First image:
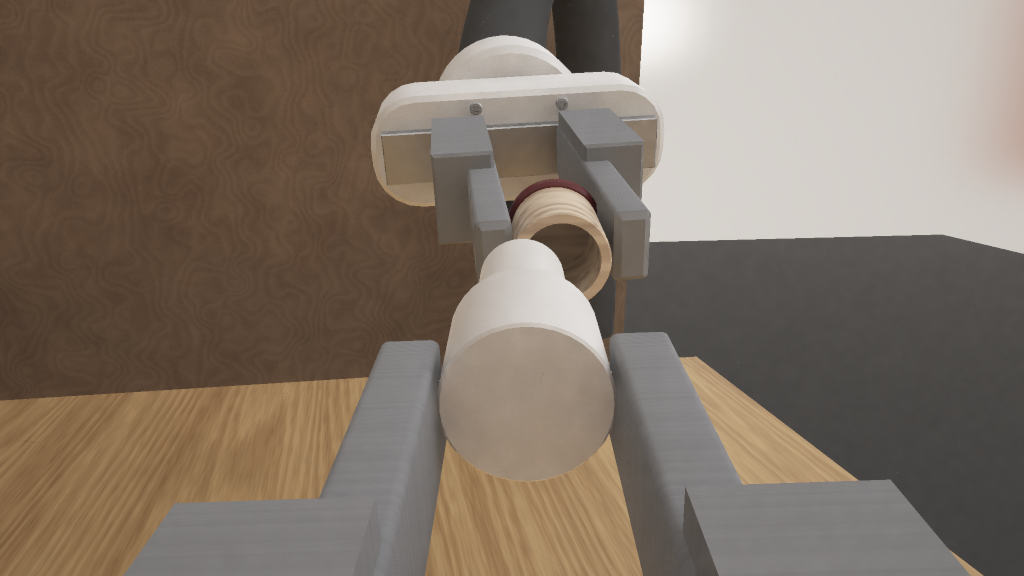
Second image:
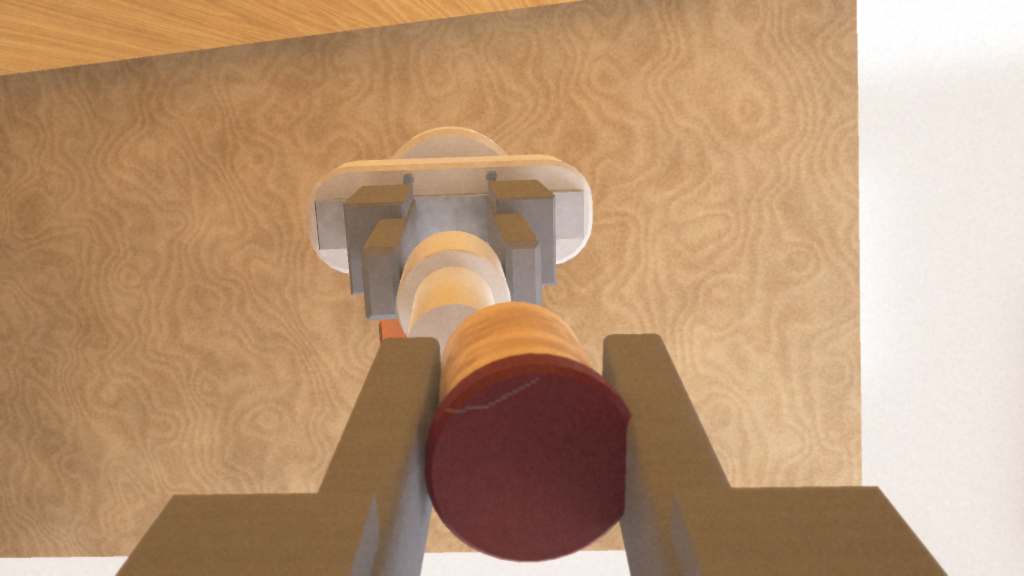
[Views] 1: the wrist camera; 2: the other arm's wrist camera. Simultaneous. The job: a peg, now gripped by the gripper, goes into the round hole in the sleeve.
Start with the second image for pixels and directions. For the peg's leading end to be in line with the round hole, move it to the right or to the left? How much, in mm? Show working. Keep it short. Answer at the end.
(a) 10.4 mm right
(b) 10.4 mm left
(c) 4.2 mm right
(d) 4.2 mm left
Leading end at (454, 351), round hole at (512, 370)
Gap along the axis ≈ 15.8 mm
Pushed straight in, it lands at (455, 380)
Its miss has a component of 57.9 px to the left
Scale that way ≈ 5.57 px/mm
Offset = 57.9 / 5.57 = 10.4 mm
Answer: a
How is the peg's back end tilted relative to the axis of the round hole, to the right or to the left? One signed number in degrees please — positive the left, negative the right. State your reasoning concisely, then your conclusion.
Leading end at (454, 351)
50 mm back along its center line: (453, 288)
If it were straight, that would be at (453, 288)
The difference has a component of 0.0 px to the right
At about 3.72 px/mm, that's 0.0 / 3.72 = 0.0 mm
Its back end leans asin(0.0 / 50) = 0° that way
Answer: 0
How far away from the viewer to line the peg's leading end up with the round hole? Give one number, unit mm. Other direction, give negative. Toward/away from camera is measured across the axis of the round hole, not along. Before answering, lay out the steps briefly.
Leading end at (454, 351), round hole at (512, 370)
Gap along the axis ≈ 15.8 mm
Pushed straight in, it lands at (455, 380)
Its miss has a component of 2.9 px away from the viewer
Scale that way ≈ 5.2 px/mm
Offset = 2.9 / 5.2 = 0.6 mm
Answer: -0.6
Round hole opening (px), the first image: (561, 262)
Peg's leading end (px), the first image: (522, 279)
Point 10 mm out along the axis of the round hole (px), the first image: (564, 274)
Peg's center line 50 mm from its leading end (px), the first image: (525, 378)
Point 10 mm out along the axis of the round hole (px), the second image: (507, 351)
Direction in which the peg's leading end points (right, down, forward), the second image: [0.08, 0.25, -0.96]
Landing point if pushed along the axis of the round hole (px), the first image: (521, 258)
